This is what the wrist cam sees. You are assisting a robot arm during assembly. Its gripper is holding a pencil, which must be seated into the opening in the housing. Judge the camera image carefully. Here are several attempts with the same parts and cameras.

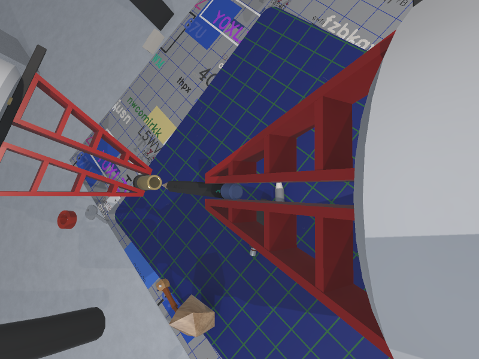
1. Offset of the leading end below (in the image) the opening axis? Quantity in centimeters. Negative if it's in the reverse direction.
0.2
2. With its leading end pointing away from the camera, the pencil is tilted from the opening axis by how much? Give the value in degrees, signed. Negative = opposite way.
0
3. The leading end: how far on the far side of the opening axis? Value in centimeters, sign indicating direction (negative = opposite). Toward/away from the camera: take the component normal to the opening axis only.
-0.2
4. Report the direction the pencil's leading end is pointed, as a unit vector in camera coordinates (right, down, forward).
[-0.58, -0.02, 0.81]

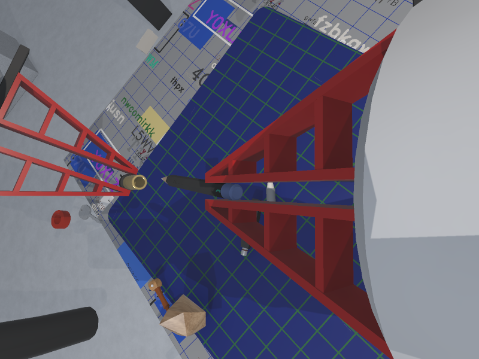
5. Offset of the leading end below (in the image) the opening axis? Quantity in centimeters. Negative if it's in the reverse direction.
-0.2
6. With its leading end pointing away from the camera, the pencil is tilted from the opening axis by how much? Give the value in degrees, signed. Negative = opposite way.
0
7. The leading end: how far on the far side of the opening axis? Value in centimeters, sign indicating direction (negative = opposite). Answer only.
0.7
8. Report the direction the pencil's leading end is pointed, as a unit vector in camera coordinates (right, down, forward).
[-0.59, -0.07, 0.81]

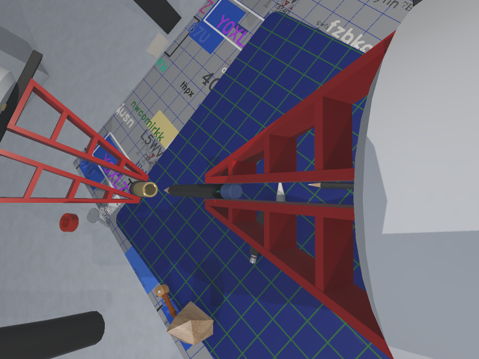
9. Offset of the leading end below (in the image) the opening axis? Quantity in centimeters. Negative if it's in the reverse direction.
0.0
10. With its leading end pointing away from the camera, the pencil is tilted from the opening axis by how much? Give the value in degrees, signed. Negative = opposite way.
0
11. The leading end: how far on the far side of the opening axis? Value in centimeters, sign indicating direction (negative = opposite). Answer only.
0.4
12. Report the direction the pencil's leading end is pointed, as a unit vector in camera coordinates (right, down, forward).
[-0.56, 0.02, 0.82]

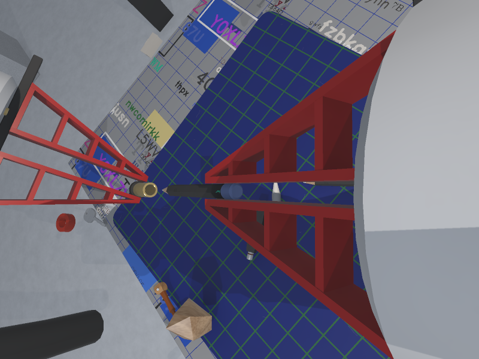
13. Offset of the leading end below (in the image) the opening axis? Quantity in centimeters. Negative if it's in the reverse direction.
0.0
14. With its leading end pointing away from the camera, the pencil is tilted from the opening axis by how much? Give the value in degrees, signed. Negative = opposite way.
0
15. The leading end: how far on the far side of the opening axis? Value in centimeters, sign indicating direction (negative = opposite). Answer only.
0.0
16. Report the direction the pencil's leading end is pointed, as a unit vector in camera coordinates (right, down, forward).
[-0.58, 0.02, 0.81]

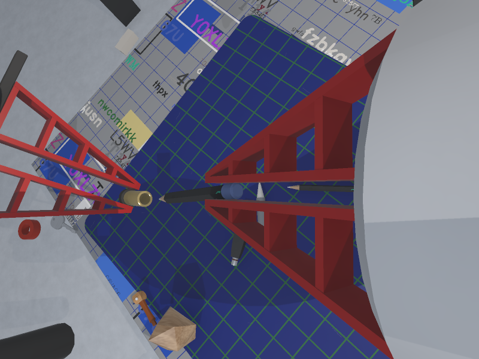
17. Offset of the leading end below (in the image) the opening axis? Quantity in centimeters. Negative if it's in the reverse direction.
-0.1
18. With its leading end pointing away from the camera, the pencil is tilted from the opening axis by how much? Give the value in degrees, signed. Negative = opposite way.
5
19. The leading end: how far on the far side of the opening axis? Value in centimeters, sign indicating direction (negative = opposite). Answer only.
0.3
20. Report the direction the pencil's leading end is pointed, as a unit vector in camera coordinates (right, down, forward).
[-0.60, 0.09, 0.79]

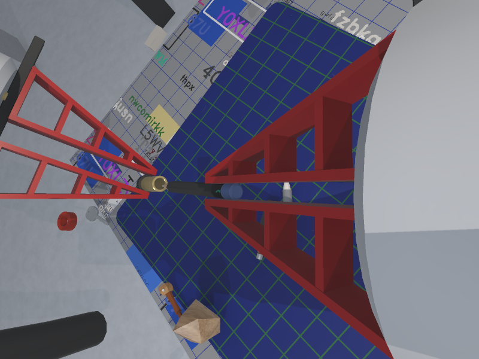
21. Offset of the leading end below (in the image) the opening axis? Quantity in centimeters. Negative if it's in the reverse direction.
0.2
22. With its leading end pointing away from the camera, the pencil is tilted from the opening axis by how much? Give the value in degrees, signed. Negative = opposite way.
0
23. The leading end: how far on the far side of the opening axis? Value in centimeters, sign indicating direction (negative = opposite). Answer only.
0.0
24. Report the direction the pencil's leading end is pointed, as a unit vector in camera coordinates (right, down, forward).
[-0.58, -0.01, 0.81]

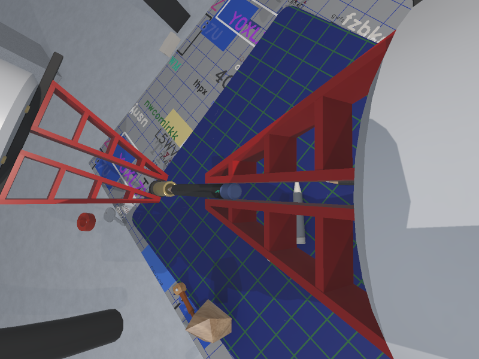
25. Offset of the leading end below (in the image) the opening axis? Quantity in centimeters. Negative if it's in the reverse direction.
0.0
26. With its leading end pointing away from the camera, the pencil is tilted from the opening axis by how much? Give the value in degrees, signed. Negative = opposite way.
0
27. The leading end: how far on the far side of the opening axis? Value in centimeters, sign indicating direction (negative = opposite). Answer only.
-0.6
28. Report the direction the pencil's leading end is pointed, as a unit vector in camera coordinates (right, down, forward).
[-0.54, 0.02, 0.84]

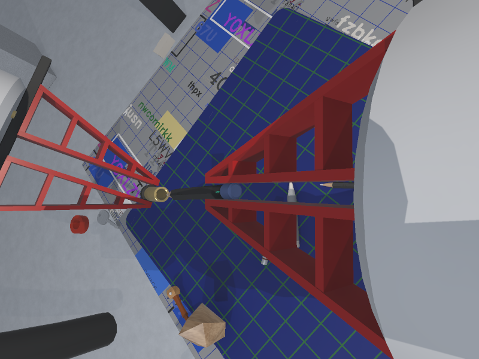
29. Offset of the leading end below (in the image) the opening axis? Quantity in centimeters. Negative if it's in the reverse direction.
0.0
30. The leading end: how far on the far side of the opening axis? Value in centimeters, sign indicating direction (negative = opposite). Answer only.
0.0
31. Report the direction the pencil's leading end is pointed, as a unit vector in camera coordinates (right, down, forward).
[-0.55, 0.06, 0.84]
